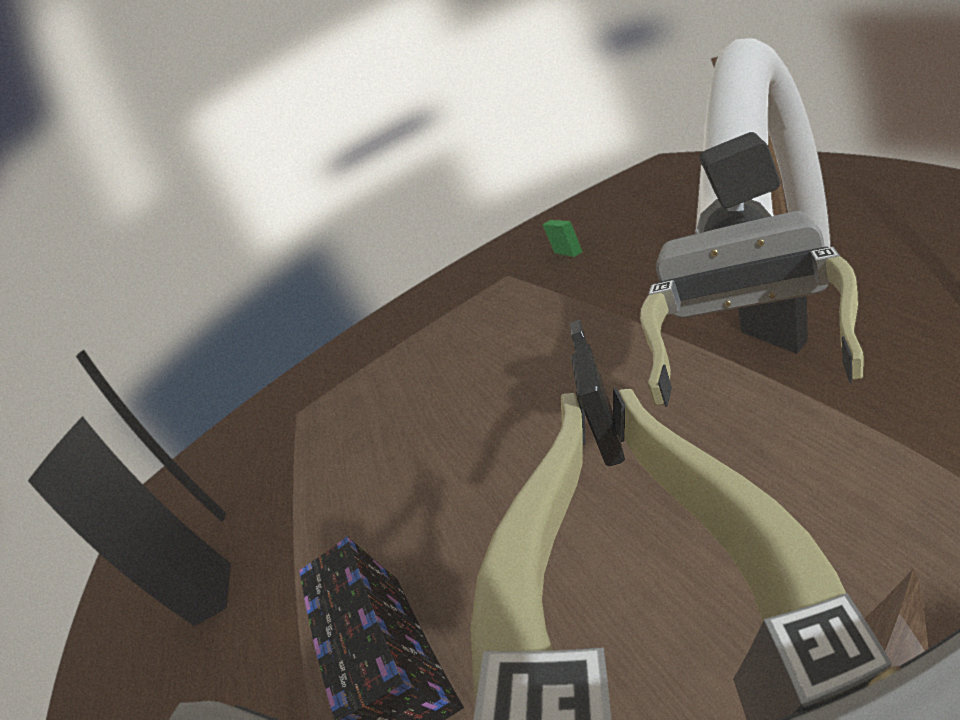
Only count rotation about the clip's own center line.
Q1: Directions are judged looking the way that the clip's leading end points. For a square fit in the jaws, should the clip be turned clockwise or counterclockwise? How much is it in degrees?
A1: Clockwise, 18°

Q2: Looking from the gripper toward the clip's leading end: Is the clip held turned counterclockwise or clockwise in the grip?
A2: Counterclockwise

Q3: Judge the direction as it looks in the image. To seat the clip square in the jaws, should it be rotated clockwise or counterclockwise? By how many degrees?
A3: Clockwise, 18°
